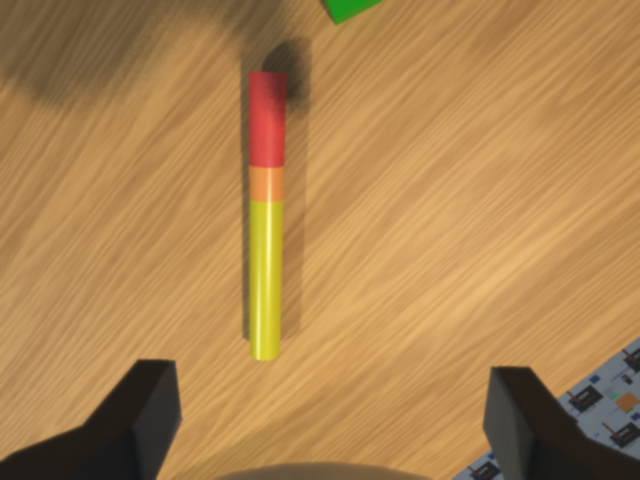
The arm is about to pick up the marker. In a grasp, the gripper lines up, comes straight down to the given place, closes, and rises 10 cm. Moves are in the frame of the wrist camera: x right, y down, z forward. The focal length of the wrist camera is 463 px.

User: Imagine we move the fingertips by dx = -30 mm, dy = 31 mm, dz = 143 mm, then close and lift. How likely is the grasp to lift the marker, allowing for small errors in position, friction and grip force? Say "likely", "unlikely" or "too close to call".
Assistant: too close to call

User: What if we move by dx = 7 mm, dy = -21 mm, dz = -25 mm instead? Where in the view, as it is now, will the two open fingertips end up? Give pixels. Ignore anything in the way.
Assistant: (177, 323) and (578, 330)

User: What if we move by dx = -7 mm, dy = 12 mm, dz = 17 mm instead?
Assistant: (174, 415) and (438, 421)

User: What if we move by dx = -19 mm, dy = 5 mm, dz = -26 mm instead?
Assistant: (30, 462) and (428, 472)

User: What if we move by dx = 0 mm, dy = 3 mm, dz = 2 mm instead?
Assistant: (181, 401) and (483, 408)

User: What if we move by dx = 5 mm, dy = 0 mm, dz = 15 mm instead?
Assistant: (213, 372) and (484, 378)

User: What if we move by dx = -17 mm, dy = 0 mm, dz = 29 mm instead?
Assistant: (151, 359) and (392, 364)
